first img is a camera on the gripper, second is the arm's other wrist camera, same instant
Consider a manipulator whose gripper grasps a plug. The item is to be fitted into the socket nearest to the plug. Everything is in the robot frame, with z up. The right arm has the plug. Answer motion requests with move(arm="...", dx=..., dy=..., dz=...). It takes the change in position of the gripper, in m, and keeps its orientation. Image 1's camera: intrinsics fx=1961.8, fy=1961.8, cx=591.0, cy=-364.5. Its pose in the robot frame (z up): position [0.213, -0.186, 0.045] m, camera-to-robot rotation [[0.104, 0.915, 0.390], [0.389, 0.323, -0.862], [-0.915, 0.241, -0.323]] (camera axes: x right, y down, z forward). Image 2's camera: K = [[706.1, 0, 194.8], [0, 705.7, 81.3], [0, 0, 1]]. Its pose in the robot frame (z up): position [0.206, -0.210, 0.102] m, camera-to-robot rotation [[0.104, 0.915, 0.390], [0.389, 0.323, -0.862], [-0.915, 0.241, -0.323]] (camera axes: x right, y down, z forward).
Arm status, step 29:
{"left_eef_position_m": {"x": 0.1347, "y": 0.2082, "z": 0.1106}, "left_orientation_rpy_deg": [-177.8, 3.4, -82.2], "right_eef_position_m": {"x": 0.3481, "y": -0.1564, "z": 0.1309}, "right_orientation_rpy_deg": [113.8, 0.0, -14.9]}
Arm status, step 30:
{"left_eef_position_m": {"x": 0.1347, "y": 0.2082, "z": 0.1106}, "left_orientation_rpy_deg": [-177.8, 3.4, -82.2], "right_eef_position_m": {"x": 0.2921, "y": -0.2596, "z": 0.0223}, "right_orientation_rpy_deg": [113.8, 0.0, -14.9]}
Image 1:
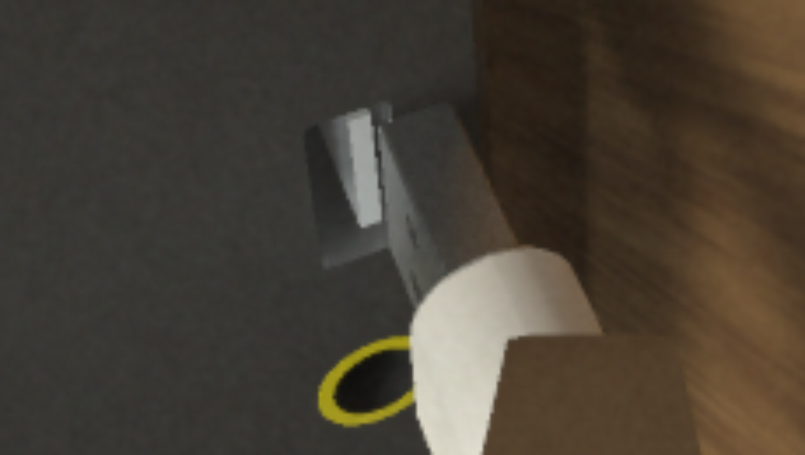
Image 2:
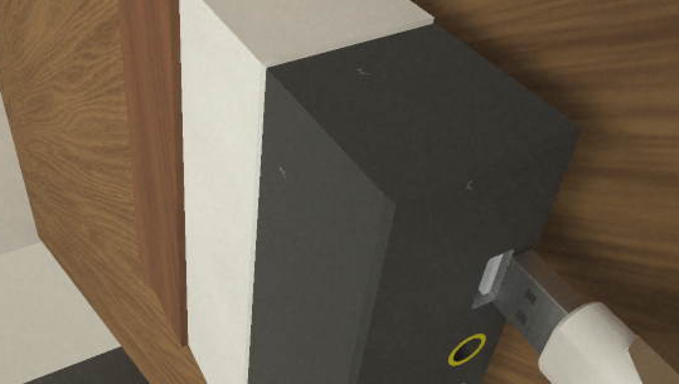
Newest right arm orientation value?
[113.8, 0.0, -14.9]
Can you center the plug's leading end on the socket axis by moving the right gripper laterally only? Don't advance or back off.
move(arm="right", dx=-0.0004, dy=0.0001, dz=0.0038)
